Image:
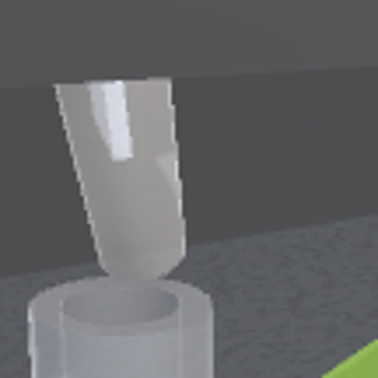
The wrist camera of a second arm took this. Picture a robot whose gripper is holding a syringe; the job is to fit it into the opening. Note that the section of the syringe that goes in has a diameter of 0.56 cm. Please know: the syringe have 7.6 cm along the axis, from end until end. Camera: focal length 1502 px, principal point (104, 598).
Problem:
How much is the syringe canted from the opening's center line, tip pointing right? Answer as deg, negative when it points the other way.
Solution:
+8

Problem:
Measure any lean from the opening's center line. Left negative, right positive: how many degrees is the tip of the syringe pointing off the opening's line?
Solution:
8°

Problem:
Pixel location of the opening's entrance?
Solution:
(120, 304)

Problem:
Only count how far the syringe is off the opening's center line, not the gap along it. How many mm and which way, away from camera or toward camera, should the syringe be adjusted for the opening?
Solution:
4.7 mm toward the camera.

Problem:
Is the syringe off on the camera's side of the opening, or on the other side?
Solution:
the other side

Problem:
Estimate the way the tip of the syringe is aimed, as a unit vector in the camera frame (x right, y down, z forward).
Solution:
[0.16, 0.63, 0.76]

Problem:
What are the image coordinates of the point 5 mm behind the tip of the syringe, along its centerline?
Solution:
(128, 171)

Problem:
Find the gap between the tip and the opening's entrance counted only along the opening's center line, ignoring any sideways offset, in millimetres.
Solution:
1.1 mm

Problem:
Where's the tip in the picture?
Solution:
(142, 253)

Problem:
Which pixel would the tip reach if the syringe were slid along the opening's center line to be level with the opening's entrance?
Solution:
(142, 274)

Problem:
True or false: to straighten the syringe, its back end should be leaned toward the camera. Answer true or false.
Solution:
false

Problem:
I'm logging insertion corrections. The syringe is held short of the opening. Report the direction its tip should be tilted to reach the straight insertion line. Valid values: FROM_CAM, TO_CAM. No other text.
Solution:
TO_CAM

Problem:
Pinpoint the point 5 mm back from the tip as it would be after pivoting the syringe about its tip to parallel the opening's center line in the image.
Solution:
(141, 154)

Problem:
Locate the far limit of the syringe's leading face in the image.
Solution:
(139, 227)

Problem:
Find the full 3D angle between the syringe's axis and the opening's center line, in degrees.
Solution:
22°
